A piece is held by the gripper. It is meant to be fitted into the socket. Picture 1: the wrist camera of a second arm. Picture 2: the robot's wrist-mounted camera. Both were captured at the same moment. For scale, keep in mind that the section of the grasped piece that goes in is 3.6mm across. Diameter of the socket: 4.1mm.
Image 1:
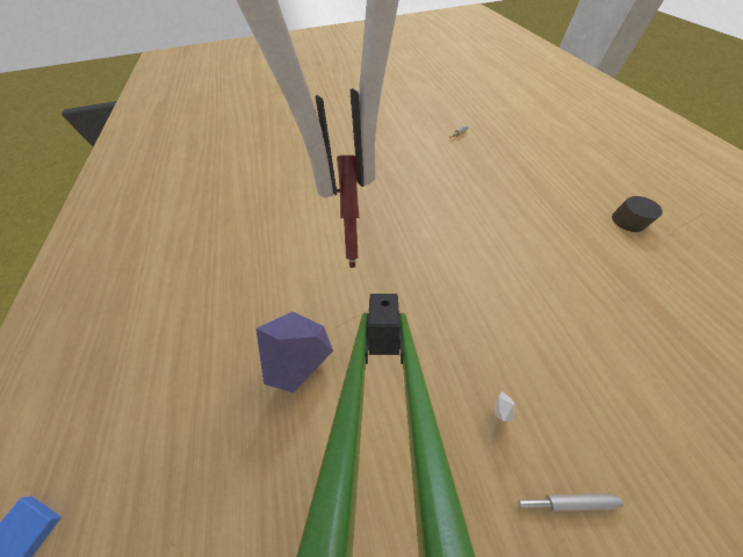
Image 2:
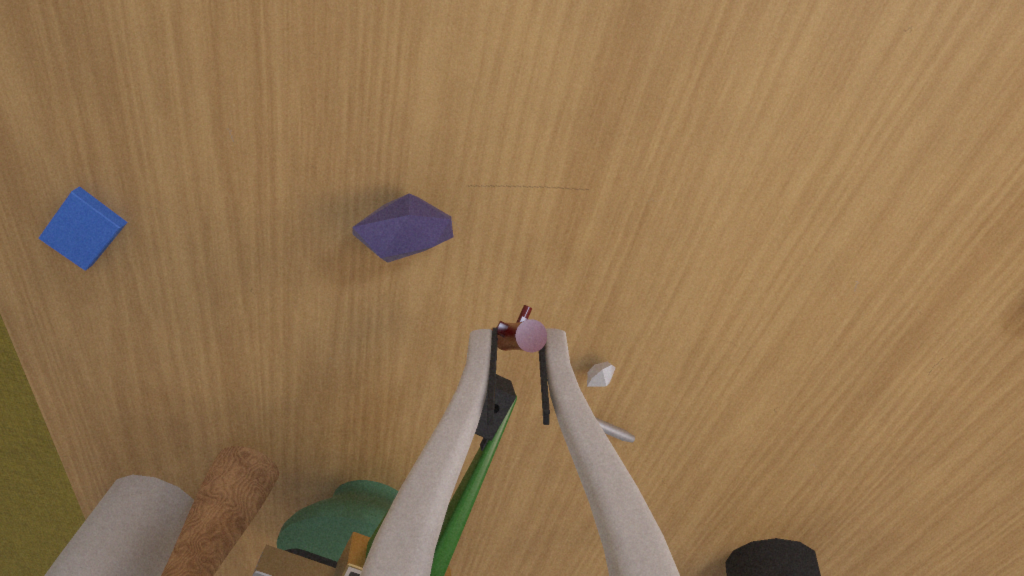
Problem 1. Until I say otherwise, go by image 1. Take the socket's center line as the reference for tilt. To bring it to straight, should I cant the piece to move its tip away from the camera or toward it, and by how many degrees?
Tip away from the camera, 20.4°
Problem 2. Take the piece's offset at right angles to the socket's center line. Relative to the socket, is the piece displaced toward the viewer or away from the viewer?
Away from the viewer
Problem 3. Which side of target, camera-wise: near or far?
Far.
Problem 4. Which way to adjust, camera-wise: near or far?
Near.
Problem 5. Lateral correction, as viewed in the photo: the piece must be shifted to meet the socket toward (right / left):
Right
